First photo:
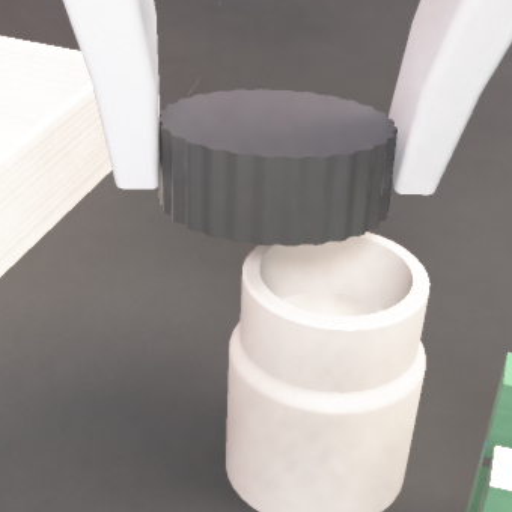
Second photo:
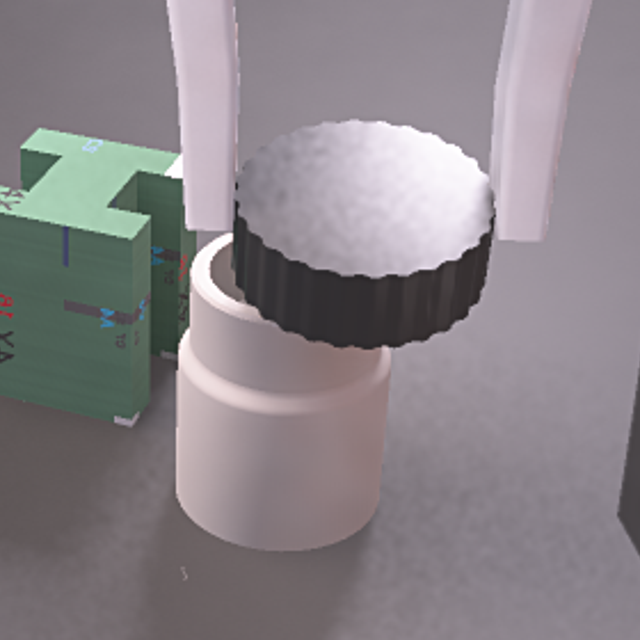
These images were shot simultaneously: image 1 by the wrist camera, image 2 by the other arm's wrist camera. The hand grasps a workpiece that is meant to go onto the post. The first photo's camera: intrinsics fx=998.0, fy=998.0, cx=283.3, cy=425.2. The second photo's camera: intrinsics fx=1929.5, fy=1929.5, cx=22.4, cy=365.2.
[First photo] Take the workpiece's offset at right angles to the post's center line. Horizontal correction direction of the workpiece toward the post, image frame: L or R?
R
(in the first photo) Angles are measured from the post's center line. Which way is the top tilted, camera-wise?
Away from the camera.
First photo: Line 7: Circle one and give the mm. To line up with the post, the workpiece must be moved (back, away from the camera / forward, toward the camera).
Forward, toward the camera, 8.6 mm
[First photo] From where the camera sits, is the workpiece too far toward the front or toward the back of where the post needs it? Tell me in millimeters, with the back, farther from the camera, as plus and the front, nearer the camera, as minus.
+8.6 mm
